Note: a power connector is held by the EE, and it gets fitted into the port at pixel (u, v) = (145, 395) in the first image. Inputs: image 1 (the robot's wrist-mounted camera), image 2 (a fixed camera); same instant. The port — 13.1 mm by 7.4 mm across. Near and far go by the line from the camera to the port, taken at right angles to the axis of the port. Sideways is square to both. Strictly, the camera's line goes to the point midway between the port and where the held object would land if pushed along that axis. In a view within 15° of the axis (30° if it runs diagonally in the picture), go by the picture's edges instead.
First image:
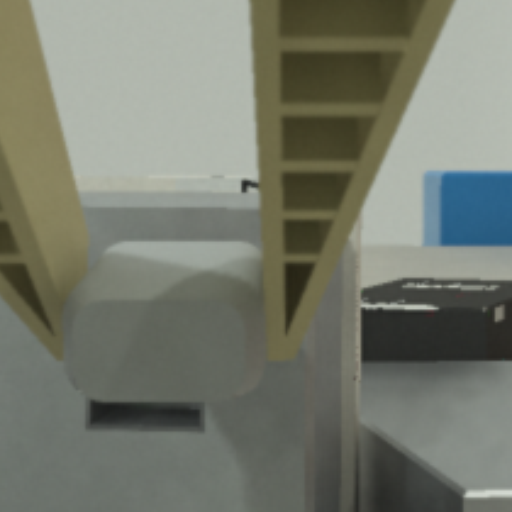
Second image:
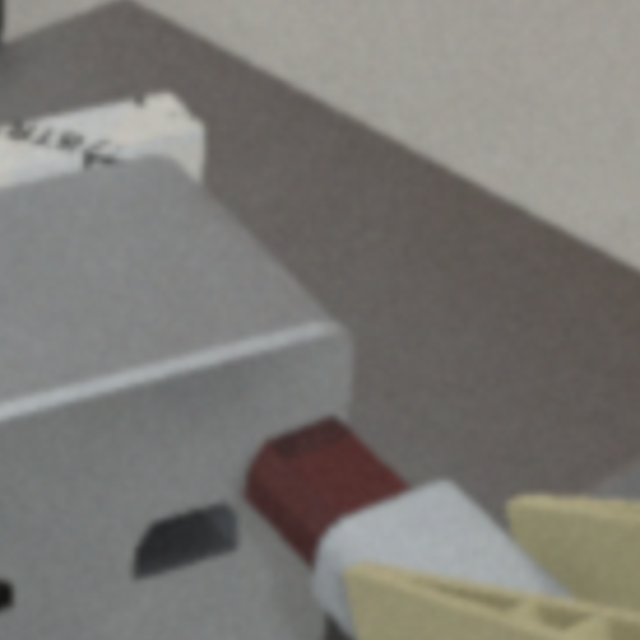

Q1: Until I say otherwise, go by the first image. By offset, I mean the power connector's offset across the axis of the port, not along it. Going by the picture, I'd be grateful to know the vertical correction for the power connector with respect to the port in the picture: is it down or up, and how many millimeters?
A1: Down, 15.2 mm
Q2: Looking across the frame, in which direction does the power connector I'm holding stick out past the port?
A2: To the right.
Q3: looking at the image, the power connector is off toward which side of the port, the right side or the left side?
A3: the right side
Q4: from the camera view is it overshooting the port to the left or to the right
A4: to the right
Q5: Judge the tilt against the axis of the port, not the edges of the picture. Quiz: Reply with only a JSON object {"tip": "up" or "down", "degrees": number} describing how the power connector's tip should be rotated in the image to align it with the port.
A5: {"tip": "down", "degrees": 4}
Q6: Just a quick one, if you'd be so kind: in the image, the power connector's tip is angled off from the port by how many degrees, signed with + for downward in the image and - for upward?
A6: -4°
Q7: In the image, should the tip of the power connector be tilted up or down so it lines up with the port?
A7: down
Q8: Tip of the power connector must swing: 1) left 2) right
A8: 2
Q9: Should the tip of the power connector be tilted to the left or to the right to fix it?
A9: The tip should be tilted to the right.
